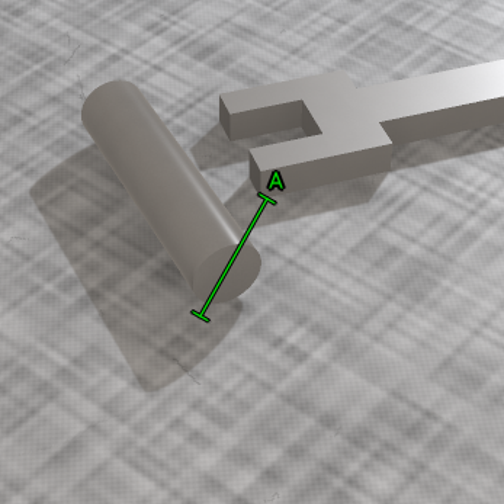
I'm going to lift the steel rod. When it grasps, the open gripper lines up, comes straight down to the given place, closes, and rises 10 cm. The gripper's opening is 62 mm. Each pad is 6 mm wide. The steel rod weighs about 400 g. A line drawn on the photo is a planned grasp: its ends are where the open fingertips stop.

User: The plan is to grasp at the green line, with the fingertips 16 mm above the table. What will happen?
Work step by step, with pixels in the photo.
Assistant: Open fingertips: [200, 316] and [267, 198]
Way in: clear.
The fingers overlap it by 10 mm from their tips.
They meet a corner or a slope.
That's too steep for friction to hold.
Answer: It slips out as the fingers close.
